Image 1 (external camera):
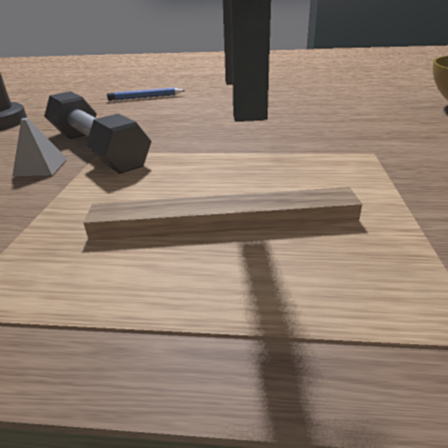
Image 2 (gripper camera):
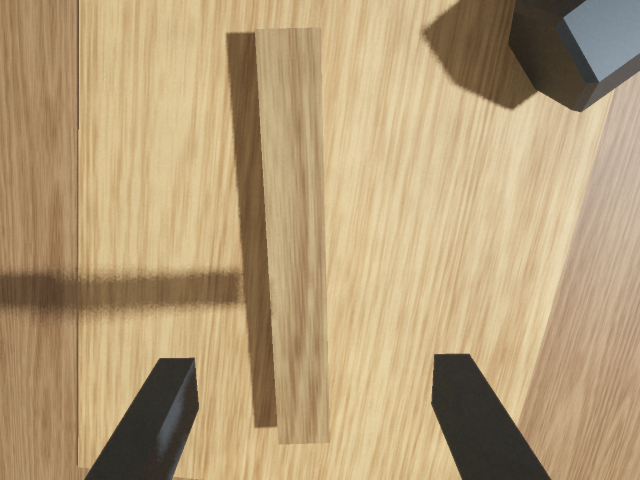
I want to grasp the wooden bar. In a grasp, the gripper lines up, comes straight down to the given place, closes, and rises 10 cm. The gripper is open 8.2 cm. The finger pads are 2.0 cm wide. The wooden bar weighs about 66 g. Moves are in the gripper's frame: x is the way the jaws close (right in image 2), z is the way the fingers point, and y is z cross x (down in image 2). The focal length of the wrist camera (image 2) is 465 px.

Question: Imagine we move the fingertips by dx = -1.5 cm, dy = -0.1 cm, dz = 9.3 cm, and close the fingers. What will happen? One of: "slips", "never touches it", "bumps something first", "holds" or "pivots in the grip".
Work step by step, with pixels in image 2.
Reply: Open fingertips: (210, 283) and (362, 281)
Their height above the table: 0.5 cm
Way in: clear.
The fingers overlap it by 1.3 cm from their tips.
Width at the pads: 2.9 cm
Once gripped, the pads press on it head-on.
Weight: about 66 g
Center of mass: (297, 256), 1.7 cm horizontally from the middle of where it's gripped
The pads can hold that.
Answer: holds

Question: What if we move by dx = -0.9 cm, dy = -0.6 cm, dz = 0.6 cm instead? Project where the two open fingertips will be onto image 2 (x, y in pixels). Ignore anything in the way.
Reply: (176, 356) and (404, 353)

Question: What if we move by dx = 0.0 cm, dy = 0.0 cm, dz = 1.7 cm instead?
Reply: (208, 357) and (421, 353)

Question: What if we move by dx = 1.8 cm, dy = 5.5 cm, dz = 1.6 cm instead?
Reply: (260, 475) and (457, 472)

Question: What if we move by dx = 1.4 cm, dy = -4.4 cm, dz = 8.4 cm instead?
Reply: (258, 208) and (422, 206)

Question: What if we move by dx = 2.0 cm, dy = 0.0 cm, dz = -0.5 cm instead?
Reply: (253, 388) and (493, 384)

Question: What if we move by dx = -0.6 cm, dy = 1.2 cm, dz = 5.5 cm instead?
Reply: (215, 338) and (389, 336)

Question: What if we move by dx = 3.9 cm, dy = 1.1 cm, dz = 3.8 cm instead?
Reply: (311, 353) and (499, 350)
